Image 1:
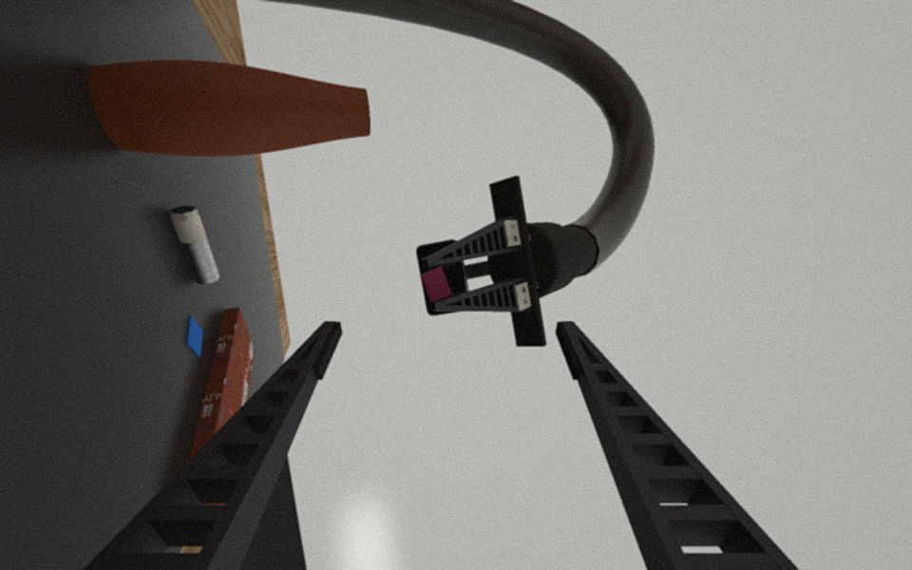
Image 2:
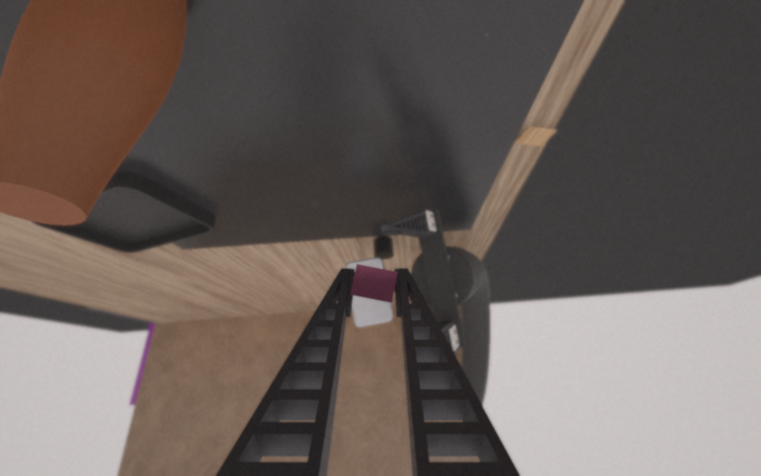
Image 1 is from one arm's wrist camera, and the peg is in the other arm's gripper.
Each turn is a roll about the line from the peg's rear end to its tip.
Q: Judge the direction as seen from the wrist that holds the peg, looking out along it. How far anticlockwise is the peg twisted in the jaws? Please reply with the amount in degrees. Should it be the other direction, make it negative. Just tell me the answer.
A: -11
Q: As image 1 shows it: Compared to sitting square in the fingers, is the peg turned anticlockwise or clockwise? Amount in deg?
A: anticlockwise, 11°
